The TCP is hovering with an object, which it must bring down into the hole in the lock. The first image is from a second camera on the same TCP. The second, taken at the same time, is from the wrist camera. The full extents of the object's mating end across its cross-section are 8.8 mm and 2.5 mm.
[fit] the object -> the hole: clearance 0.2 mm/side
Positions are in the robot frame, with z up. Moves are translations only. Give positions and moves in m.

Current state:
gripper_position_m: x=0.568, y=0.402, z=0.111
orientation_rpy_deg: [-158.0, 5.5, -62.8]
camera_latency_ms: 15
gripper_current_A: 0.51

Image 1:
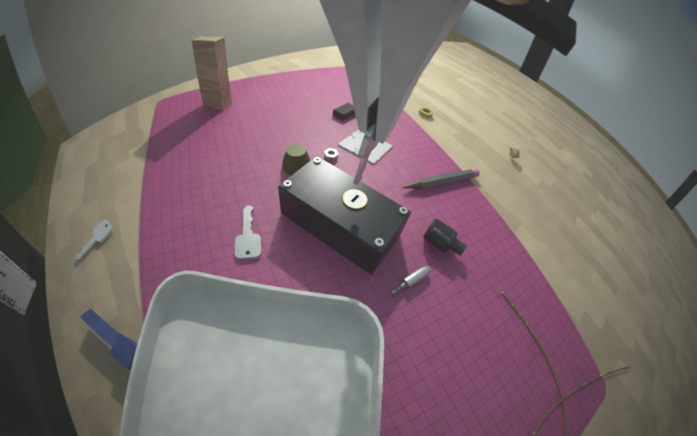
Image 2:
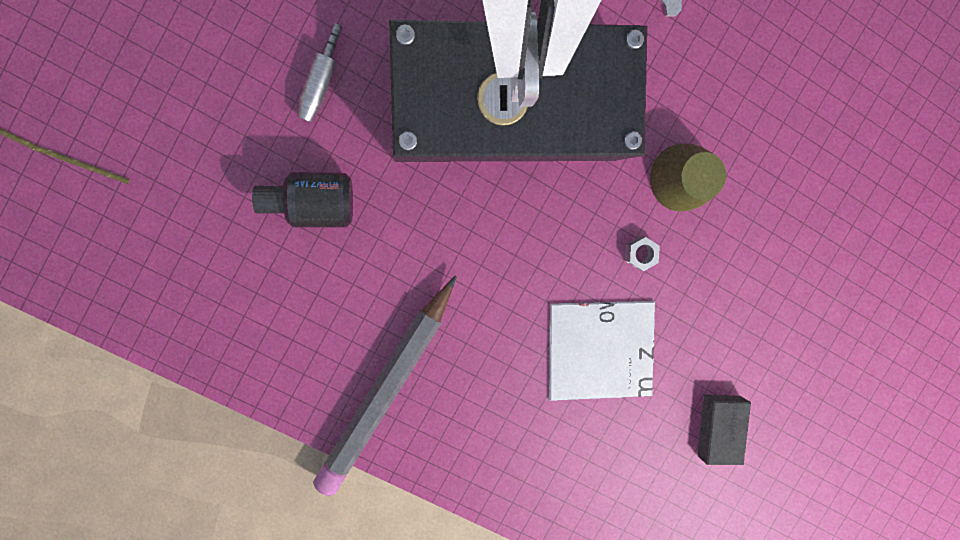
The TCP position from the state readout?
x=0.568, y=0.402, z=0.111

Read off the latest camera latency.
15 ms
